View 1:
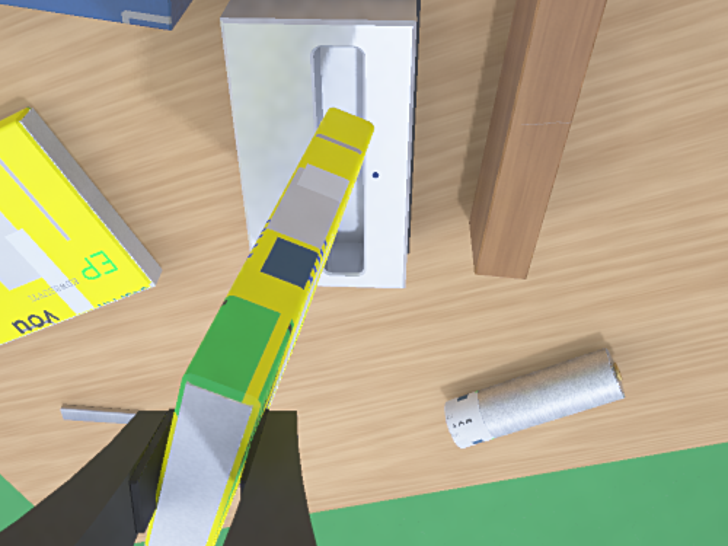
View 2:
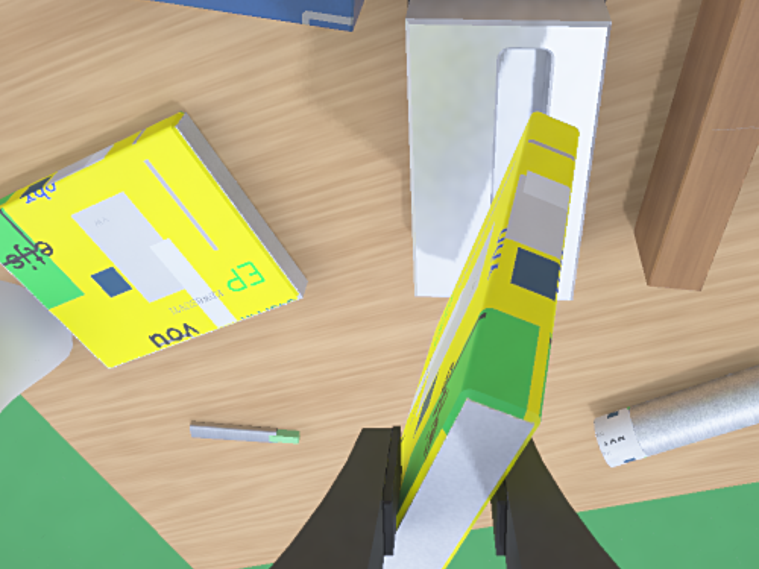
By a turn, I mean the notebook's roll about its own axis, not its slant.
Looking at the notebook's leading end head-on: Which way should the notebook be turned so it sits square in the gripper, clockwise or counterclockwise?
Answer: clockwise
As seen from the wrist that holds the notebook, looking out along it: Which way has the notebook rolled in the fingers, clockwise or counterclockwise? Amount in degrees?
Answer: clockwise, 18.4°
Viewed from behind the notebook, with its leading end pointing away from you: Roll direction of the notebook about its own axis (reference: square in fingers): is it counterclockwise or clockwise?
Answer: clockwise
